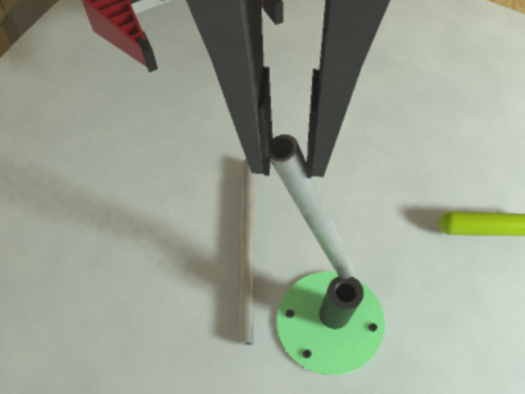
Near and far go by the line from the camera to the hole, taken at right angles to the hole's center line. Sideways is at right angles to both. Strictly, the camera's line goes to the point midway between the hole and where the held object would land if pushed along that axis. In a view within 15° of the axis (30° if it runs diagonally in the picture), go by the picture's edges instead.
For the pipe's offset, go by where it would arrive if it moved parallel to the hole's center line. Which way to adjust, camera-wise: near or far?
Near.
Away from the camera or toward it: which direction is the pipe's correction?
Toward the camera.
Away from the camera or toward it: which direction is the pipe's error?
Away from the camera.
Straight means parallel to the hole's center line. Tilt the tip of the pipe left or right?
Left
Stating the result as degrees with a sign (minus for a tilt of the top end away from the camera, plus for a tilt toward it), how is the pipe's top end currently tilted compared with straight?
+14°
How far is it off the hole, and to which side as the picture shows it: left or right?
5 mm to the left
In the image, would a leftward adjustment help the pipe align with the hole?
No
